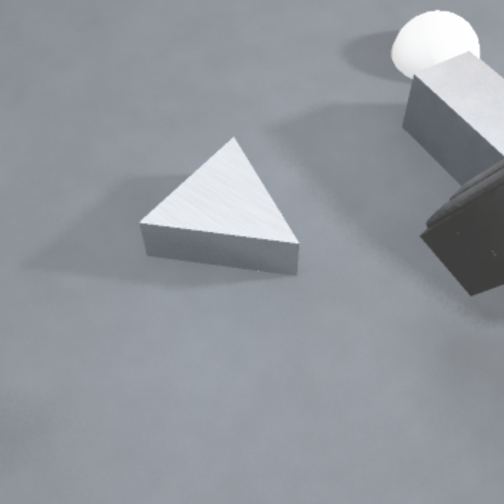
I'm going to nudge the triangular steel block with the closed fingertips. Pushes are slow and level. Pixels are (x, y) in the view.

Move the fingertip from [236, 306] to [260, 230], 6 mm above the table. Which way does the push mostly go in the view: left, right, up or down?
up

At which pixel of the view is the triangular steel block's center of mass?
[225, 216]

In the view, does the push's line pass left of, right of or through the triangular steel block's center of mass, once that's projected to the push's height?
Right of it

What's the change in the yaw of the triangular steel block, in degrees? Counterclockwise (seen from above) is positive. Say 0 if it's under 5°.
52
